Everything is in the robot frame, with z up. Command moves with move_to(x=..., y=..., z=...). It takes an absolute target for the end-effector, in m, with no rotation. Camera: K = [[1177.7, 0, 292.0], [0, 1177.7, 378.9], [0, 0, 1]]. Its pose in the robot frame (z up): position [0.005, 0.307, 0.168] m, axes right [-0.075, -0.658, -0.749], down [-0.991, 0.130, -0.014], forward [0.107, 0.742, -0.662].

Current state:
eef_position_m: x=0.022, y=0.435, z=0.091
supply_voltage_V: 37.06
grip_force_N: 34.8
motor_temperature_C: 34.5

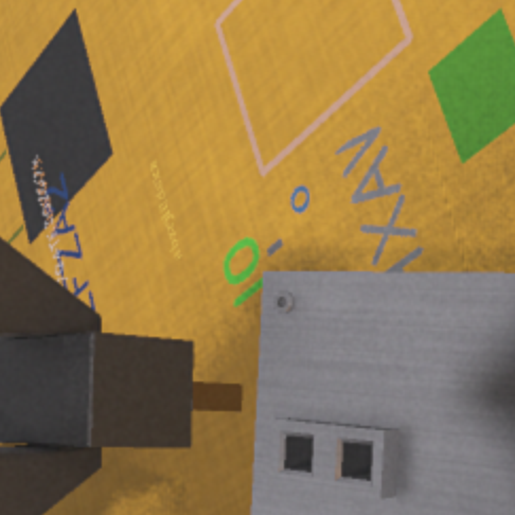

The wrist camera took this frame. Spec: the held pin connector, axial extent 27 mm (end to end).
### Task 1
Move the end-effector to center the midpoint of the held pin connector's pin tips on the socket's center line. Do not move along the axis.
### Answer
move_to(x=0.013, y=0.444, z=0.092)
